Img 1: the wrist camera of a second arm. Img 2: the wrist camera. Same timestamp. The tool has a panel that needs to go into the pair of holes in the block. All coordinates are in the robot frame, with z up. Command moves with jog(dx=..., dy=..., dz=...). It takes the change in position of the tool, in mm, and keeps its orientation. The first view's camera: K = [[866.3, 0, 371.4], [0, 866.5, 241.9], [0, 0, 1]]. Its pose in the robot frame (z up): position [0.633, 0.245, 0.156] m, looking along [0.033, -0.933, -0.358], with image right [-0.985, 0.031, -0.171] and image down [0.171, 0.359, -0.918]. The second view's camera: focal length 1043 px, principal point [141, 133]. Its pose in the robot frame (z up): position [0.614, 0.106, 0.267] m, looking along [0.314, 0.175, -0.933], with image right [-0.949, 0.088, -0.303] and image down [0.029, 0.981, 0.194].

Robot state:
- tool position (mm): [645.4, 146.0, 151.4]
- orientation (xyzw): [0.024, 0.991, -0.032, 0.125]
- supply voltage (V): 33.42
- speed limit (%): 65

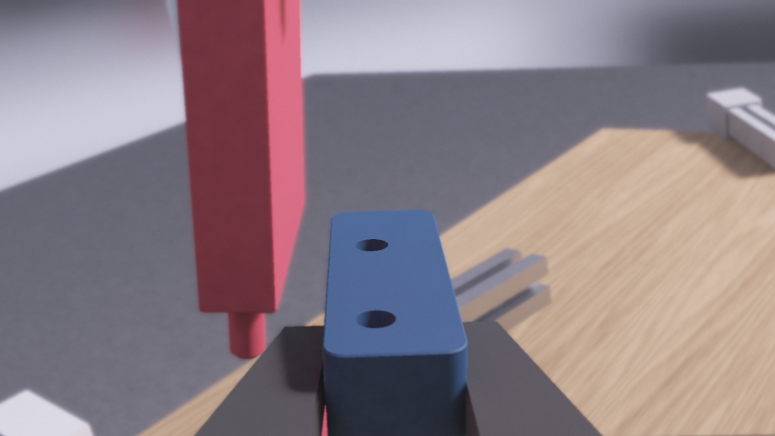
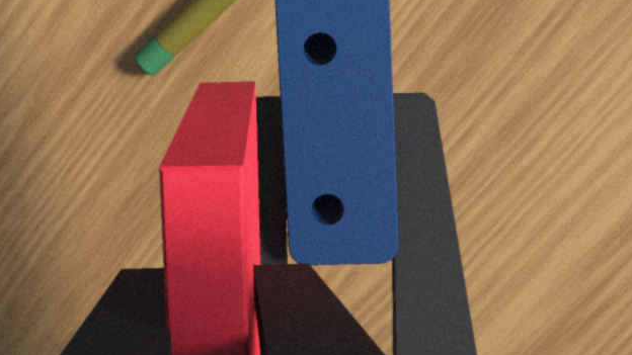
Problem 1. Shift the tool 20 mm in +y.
jog(dx=0.0, dy=20.0, dz=0.0)

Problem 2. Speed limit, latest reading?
65%
